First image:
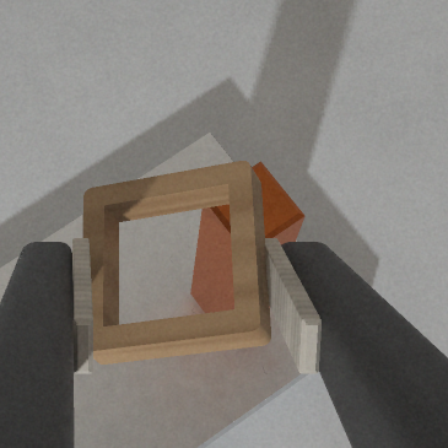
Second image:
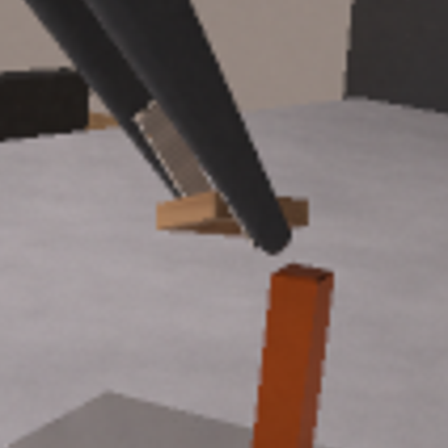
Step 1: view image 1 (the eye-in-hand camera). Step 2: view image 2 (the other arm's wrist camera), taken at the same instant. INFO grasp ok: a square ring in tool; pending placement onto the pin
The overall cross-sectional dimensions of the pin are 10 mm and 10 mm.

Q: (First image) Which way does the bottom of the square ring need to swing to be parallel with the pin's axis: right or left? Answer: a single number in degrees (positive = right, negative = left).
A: -21

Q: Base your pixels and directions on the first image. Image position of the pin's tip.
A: (254, 205)

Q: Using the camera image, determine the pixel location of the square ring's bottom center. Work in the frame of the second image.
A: (231, 228)

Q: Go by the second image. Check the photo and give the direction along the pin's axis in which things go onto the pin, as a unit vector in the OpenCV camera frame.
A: [-0.07, 0.97, 0.22]

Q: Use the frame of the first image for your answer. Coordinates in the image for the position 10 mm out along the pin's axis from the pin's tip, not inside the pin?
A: (261, 178)

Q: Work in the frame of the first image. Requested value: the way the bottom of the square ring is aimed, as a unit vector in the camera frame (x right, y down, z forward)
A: [0.40, 0.46, 0.79]

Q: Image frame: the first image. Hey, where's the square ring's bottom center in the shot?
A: (180, 271)

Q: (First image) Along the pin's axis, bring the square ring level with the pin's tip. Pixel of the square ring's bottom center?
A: (178, 286)

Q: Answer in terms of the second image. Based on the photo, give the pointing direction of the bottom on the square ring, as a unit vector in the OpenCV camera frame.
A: [-0.01, 0.99, -0.15]

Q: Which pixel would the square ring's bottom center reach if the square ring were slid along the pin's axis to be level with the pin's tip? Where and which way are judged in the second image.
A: (228, 259)

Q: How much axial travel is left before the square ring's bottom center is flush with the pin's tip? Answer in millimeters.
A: 6.7 mm

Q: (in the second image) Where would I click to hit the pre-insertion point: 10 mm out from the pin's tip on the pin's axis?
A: (308, 223)

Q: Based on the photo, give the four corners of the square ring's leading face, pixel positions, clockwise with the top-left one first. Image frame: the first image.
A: (99, 206), (261, 177), (272, 345), (96, 366)

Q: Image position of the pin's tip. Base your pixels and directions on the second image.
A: (303, 270)

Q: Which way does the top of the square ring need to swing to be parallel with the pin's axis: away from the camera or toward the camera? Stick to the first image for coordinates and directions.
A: Toward

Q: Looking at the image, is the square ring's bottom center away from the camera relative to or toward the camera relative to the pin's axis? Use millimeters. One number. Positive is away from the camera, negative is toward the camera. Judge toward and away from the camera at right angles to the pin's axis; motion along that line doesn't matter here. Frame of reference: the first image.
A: -13.4

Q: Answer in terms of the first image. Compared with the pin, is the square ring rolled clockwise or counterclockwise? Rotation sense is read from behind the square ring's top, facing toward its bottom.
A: Clockwise

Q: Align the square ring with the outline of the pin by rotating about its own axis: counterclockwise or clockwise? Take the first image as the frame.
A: Counterclockwise

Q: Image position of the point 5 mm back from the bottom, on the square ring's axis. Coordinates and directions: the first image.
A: (167, 256)

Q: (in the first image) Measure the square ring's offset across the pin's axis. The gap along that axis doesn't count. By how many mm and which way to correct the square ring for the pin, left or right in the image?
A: 8.1 mm right

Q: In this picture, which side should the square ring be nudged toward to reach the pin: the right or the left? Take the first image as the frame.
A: It should be nudged toward the right.

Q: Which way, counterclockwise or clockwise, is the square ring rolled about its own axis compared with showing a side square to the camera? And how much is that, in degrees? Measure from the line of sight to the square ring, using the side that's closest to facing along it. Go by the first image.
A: Clockwise, 35°
